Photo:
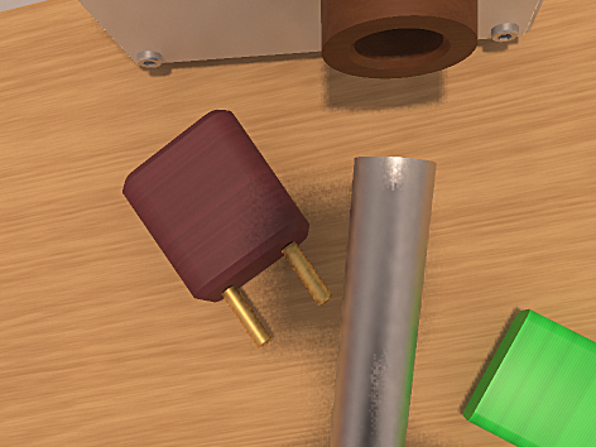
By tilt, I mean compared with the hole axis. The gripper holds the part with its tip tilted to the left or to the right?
The tip is tilted to the right.

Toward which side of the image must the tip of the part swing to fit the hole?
Left

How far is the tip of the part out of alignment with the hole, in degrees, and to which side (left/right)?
6.4 degrees, right

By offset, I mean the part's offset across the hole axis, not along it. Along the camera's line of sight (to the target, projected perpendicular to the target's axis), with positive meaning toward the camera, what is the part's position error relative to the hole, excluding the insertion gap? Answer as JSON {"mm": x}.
{"mm": -1.0}

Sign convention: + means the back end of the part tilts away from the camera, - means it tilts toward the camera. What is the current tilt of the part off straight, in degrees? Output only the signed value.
+8.7

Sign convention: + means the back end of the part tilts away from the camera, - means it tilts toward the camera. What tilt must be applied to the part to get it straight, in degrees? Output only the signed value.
-8.7

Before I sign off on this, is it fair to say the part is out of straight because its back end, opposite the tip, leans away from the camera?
Yes

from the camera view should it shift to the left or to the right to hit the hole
to the right

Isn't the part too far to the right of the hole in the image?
No

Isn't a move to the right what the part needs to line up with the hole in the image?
Yes
